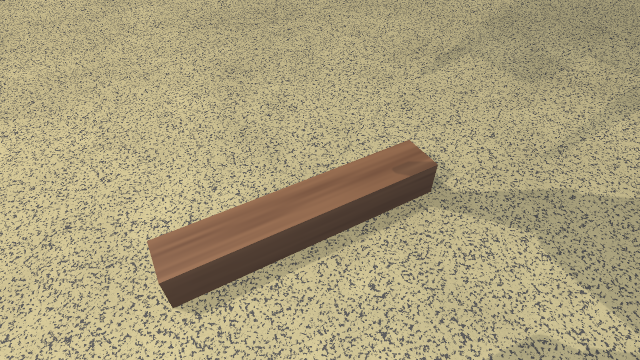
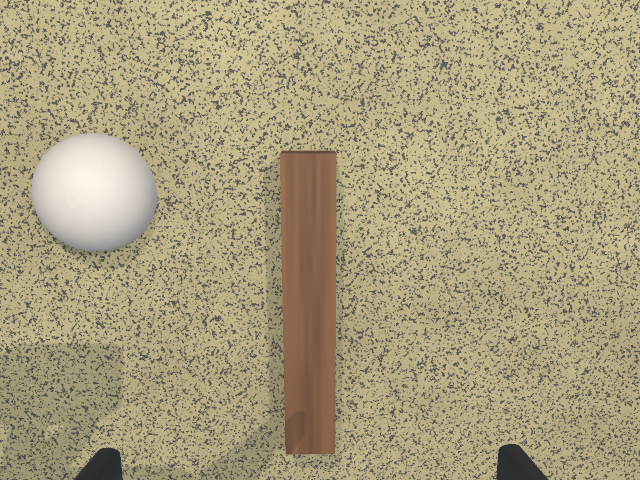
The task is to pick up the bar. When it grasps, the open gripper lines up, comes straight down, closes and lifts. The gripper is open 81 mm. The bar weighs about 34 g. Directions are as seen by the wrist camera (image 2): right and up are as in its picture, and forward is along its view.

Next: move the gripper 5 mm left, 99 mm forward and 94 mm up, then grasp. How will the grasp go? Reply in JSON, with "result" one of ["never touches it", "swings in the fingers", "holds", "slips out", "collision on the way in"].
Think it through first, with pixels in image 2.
Open fingertips: (200, 125) and (403, 126)
Their height above the table: 12 mm
Way in: clear.
Between the pads: nothing. They close 5 mm to the side of it.
Answer: {"result": "never touches it"}
